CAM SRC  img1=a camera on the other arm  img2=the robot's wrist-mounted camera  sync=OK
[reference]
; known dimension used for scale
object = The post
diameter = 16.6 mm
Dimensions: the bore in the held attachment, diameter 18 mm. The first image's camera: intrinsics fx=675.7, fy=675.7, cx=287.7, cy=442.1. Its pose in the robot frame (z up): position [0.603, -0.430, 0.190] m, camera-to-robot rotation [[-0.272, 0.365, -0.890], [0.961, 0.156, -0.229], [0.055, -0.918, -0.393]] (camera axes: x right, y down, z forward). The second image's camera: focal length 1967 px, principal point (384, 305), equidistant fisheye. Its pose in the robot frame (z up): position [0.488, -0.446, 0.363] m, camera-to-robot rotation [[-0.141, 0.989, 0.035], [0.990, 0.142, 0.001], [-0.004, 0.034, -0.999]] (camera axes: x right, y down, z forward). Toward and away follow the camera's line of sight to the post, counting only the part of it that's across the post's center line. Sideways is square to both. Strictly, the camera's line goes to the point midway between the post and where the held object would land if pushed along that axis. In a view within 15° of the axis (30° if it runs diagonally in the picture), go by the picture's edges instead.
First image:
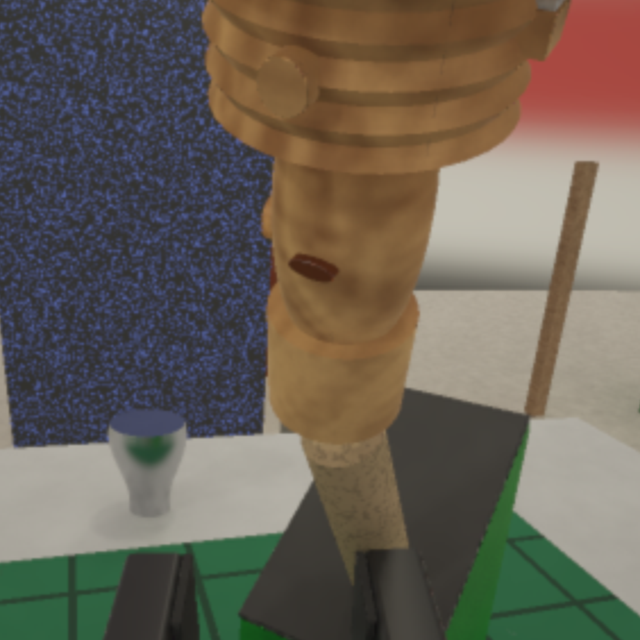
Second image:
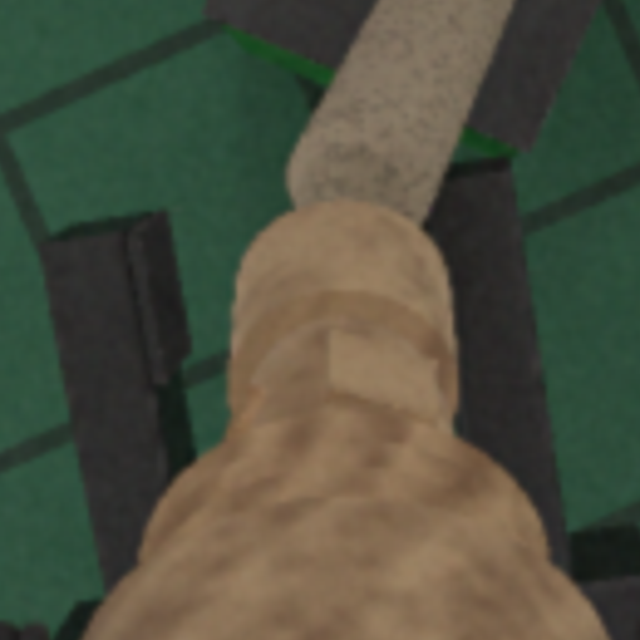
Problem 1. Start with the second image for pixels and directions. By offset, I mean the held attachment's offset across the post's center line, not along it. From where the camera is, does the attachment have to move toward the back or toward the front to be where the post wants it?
front

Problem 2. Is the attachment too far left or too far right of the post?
right

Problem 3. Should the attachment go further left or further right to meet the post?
left

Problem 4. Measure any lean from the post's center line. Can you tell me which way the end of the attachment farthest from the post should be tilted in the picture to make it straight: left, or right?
Left

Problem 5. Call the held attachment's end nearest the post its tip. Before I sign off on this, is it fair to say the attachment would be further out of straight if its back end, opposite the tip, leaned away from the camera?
No

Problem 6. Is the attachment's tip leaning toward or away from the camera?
It's leaning away from the camera.

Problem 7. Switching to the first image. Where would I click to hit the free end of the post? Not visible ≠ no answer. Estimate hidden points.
(340, 426)

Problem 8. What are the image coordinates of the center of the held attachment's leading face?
(334, 393)

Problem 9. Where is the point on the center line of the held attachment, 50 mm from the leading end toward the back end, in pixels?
(362, 95)

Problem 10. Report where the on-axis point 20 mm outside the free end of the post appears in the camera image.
(319, 353)

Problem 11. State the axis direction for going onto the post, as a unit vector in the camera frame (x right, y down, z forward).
[0.23, 0.60, 0.77]

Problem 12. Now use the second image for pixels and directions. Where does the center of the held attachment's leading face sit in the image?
(342, 293)

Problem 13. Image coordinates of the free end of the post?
(354, 194)

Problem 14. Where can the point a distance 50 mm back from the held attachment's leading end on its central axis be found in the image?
(344, 581)

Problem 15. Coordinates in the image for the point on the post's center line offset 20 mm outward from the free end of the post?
(310, 288)

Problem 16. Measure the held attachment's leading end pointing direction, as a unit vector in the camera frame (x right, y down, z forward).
[-0.02, -0.50, 0.87]

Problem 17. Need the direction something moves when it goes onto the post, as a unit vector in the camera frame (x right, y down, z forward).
[0.22, -0.53, 0.82]

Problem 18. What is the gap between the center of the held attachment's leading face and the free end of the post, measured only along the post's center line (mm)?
14 mm

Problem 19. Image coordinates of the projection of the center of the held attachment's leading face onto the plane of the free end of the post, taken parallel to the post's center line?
(372, 228)

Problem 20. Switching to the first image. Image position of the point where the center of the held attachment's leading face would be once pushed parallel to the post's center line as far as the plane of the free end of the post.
(348, 442)
